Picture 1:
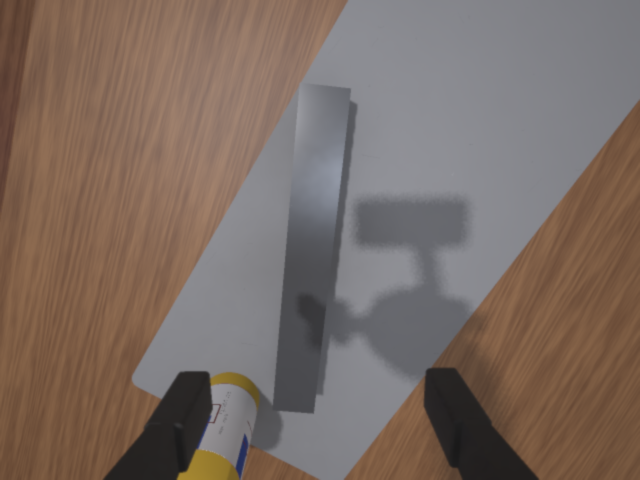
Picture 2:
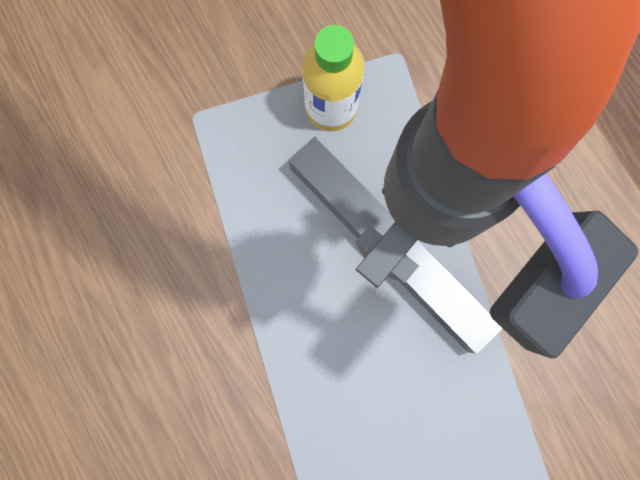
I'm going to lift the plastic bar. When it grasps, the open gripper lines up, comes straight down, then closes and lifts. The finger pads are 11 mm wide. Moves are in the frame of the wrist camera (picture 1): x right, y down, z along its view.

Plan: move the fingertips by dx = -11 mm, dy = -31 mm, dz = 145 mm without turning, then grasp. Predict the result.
It's held firmly, and lifts cleanly.

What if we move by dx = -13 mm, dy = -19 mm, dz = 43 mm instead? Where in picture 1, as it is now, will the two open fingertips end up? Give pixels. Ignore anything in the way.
[213, 302] and [364, 301]

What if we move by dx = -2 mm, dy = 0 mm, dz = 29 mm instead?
[230, 357] and [396, 355]

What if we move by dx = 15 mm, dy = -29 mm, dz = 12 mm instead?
[267, 290] and [457, 287]

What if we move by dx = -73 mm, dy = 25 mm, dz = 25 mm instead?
[39, 428] and [210, 426]
